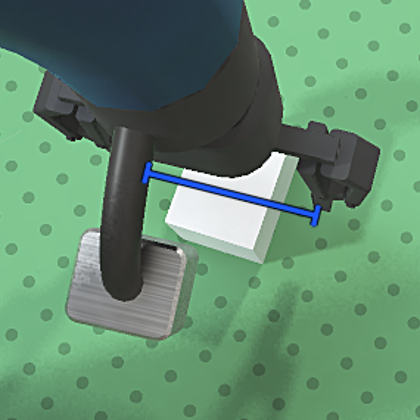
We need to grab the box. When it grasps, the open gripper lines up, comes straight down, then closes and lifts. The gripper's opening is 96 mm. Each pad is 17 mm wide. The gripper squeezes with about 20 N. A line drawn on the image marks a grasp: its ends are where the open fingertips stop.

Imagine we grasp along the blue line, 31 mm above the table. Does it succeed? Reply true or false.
true
